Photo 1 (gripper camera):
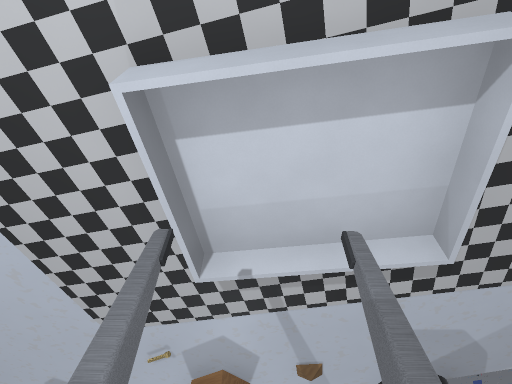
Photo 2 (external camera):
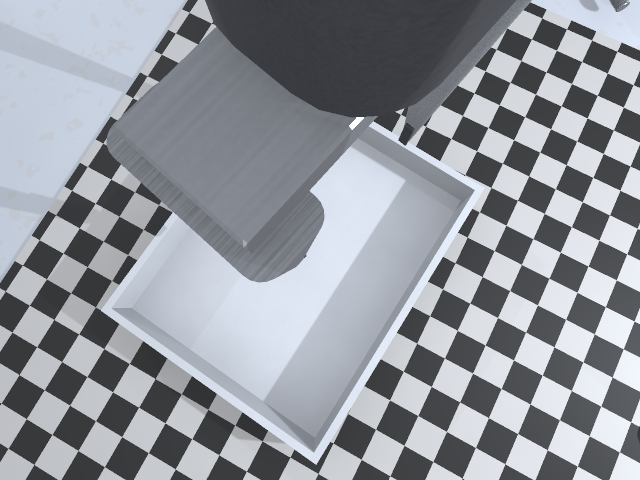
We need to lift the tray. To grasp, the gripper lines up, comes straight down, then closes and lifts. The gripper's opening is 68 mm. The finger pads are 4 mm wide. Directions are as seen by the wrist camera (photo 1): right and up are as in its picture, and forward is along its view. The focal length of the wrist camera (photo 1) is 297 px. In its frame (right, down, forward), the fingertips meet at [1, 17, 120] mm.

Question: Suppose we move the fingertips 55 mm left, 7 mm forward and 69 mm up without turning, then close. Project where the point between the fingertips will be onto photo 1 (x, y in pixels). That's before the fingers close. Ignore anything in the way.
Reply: [128, 69]

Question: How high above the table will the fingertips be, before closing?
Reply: 16 mm

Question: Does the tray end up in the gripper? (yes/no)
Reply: no
